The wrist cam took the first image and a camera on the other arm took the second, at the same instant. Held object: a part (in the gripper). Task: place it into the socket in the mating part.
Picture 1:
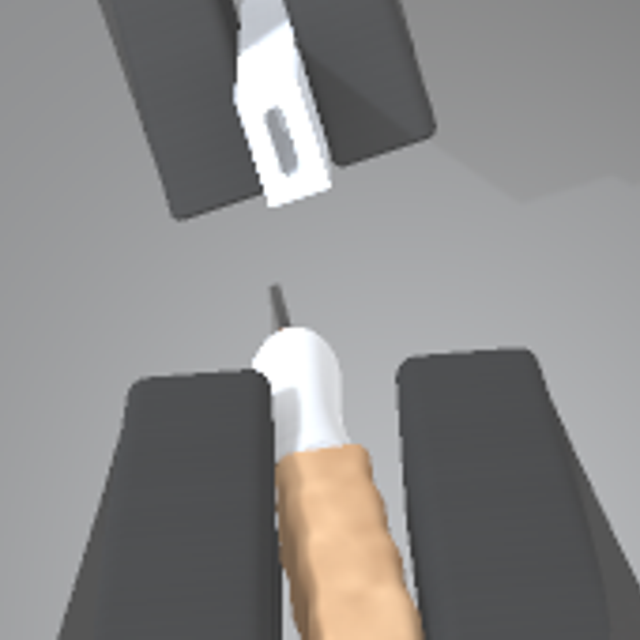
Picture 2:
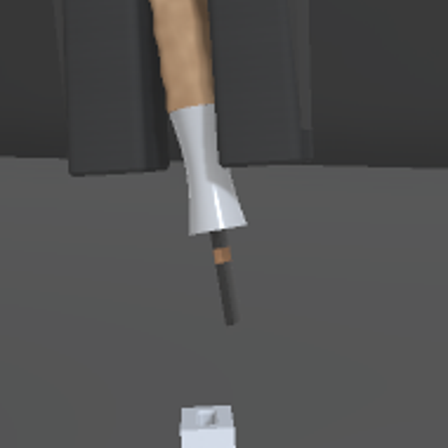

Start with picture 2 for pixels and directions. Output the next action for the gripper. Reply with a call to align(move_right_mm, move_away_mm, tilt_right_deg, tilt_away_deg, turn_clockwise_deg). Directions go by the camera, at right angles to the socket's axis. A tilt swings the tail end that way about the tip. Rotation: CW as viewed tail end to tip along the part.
align(-3.5, -9.6, 6, -4, -14)
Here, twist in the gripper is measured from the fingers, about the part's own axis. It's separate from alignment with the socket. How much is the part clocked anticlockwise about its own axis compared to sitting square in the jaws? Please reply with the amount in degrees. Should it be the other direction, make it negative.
0
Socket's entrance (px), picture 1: (282, 143)
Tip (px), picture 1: (276, 315)
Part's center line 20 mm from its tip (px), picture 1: (317, 474)
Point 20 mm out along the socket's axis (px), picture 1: (284, 251)
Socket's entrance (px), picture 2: (206, 417)
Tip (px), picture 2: (234, 323)
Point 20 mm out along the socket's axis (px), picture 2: (194, 210)
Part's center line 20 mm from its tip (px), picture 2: (203, 140)
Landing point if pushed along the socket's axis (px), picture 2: (238, 393)
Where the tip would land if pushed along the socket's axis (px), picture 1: (276, 272)
